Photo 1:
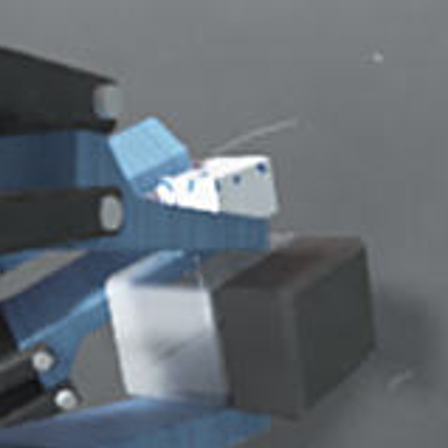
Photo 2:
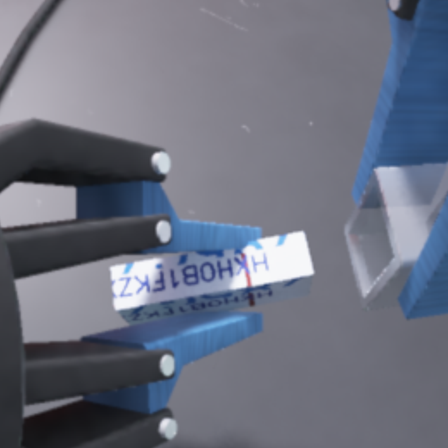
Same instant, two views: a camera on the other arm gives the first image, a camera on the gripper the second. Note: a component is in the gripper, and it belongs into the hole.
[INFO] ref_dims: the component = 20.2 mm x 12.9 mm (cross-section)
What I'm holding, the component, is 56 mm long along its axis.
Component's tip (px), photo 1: [246, 195]
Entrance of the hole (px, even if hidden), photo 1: [165, 311]
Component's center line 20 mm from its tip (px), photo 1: [183, 195]
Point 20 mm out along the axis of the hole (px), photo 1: [89, 305]
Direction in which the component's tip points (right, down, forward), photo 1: [0.73, 0.03, -0.69]
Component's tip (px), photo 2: [306, 265]
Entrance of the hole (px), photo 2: [369, 244]
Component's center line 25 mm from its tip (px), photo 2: [224, 280]
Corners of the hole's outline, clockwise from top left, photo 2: [374, 195], [390, 253], [363, 288], [351, 236]
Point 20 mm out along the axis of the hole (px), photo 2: [284, 253]
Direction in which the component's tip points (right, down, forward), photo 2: [0.98, -0.18, 0.00]
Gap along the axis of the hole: 5.1 mm
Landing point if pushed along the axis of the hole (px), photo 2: [322, 263]
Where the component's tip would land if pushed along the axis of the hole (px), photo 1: [265, 195]
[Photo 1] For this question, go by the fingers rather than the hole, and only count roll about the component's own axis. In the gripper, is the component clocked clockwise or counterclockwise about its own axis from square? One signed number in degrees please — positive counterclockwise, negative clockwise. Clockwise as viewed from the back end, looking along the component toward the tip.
24
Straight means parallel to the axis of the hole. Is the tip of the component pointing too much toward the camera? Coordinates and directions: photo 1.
Yes
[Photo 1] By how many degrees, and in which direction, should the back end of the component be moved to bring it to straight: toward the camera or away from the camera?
8°, toward the camera
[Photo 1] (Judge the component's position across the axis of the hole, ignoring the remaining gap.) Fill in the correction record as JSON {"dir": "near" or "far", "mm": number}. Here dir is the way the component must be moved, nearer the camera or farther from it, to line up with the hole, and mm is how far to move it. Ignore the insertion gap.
{"dir": "near", "mm": 35.3}
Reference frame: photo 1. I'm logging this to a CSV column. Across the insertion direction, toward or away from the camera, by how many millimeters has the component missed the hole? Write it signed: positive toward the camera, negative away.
-35.3
